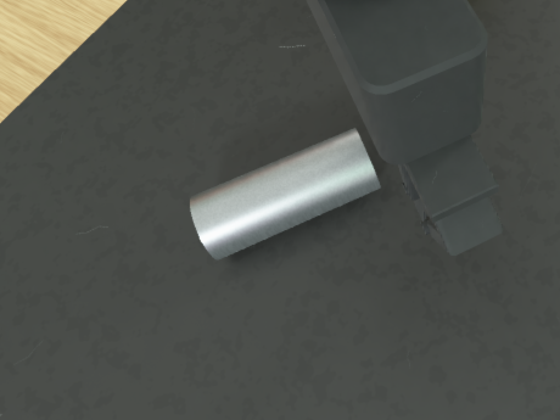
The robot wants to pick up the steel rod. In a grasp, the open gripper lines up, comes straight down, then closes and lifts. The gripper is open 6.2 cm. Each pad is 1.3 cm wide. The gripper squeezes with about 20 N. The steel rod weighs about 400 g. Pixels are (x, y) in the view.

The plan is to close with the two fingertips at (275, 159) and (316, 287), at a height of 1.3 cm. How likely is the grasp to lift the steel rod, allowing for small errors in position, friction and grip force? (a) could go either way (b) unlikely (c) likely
c
